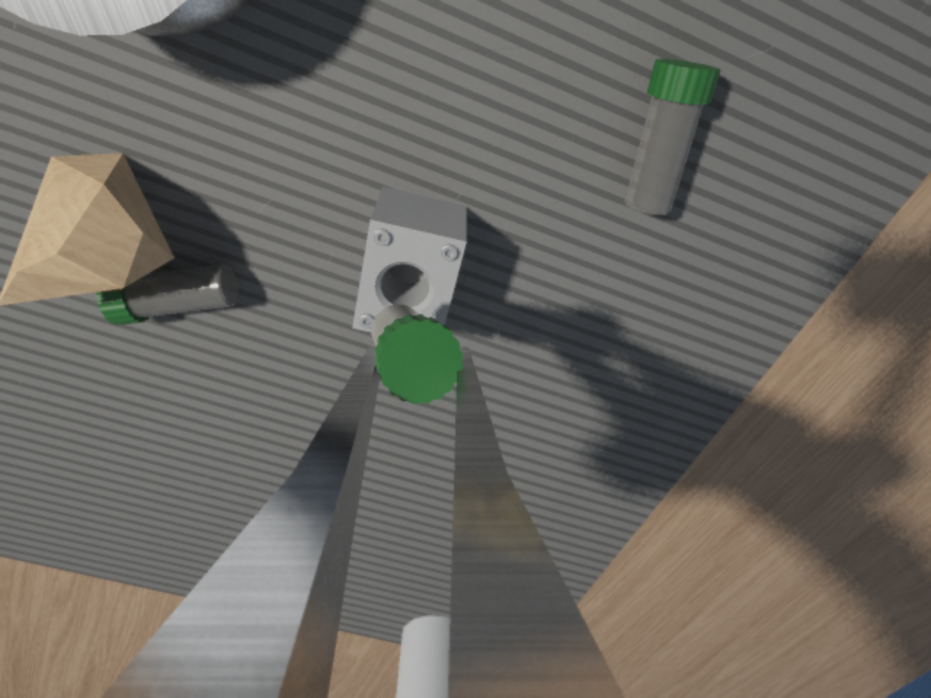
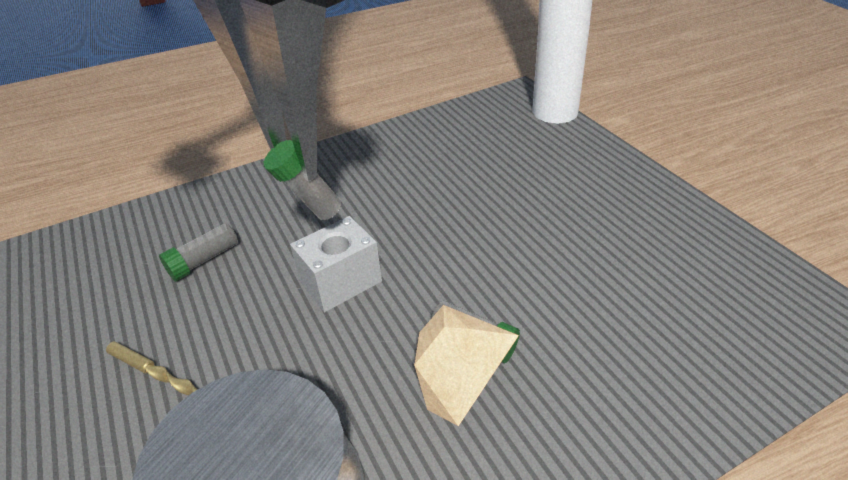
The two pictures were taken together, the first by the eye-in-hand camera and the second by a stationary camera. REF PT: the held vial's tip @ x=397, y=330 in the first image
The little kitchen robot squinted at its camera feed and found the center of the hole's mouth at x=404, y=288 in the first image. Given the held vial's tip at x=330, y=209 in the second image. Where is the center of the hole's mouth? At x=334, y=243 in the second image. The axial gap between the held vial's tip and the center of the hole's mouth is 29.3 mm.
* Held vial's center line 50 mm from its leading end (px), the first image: x=418, y=358
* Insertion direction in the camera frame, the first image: [0.00, -0.54, 0.84]
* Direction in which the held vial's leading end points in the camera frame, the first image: [-0.22, -0.19, 0.96]
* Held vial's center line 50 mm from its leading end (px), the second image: x=284, y=160
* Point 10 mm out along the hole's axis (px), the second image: x=332, y=232
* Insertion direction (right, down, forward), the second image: [0.05, 0.74, 0.67]
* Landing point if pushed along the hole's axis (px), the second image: x=336, y=241
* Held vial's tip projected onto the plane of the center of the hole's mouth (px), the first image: x=404, y=292
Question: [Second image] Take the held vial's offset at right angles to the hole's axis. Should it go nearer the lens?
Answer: Yes
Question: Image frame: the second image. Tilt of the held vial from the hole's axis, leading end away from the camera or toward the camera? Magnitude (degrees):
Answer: Away, 2°
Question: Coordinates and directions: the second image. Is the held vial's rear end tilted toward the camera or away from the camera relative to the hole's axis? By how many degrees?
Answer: Toward, 2°
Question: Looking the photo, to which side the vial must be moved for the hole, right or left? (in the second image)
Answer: Left
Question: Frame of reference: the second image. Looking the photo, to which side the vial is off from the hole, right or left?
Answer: Right
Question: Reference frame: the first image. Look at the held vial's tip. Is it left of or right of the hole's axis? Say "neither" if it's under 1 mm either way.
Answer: neither
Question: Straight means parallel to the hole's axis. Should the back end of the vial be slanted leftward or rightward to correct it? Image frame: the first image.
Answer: It should be slanted leftward.
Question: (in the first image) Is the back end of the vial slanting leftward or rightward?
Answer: It slants rightward.
